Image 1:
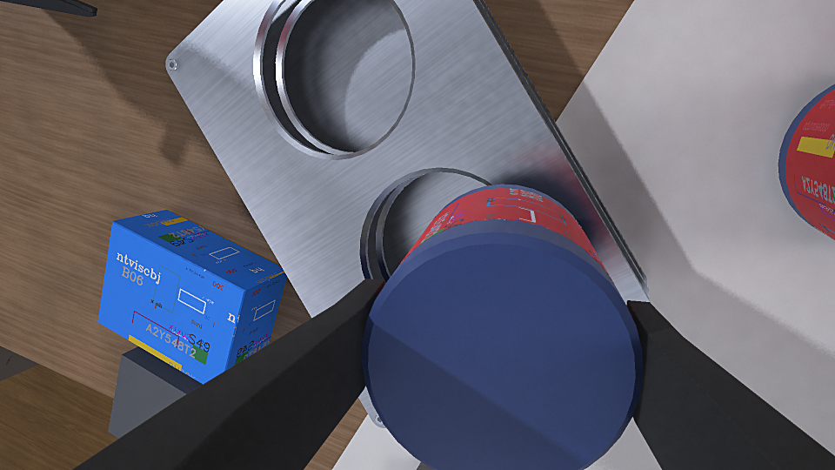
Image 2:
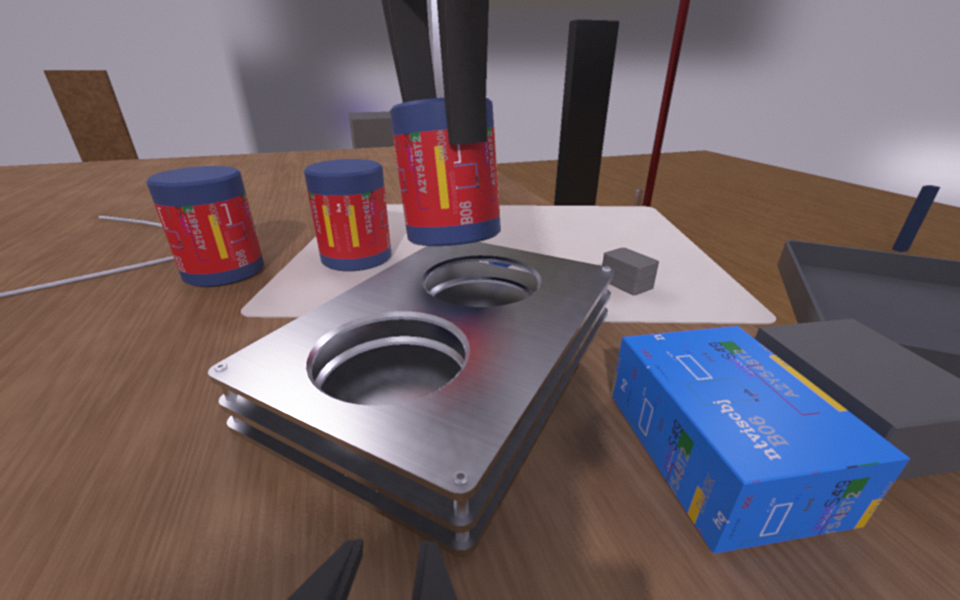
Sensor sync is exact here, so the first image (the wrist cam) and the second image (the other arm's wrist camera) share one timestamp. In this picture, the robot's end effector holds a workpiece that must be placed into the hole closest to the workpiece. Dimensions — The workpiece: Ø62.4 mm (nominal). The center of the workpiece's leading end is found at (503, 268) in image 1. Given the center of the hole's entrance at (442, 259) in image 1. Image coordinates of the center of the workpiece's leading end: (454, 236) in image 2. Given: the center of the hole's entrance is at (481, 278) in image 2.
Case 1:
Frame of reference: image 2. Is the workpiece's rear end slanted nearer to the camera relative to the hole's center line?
no

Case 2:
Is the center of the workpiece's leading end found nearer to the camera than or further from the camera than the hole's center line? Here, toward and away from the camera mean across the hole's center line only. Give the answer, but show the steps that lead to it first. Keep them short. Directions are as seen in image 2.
Image 2: leading end at (454, 236), hole at (481, 278)
Image 1: leading end at (503, 268), hole at (442, 259)
Let g be the gap along the axis, d the offset away from image 2's camera, and s the offset to the right in image 2
s ≈ -17.2 mm
In image 2 it looks 27.5 mm out along the axis: 0.9 g + 0.43 d + 0.01 s = 27.5
In image 1 it looks 16.5 mm across the axis (down is positive): 0.93 d + 0.36 s = 16.5
Solving: g = 19.1 mm, d = 24.4 mm
Answer: further

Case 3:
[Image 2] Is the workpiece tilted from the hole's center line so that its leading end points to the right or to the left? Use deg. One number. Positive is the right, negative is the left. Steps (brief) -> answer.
Leading end at (454, 236)
50 mm back along its center line: (446, 158)
If it were straight, that would be at (452, 159)
The difference has a component of 6.3 px to the left
At about 1.61 px/mm, that's 6.3 / 1.61 = 3.9 mm
Its rear end leans asin(3.9 / 50) = 4° that way, so its leading end points to the right
Answer: 4
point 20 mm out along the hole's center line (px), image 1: (426, 272)
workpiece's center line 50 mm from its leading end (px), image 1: (499, 319)
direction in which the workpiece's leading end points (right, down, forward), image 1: [0.17, -0.22, 0.96]
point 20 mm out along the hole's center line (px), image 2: (481, 248)
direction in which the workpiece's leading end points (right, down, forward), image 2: [0.08, 0.94, 0.33]
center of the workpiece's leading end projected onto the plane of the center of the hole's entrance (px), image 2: (455, 263)
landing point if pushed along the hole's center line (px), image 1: (512, 255)

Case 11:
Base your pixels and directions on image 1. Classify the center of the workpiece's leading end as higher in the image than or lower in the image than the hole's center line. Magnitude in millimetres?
higher, 4.2 mm
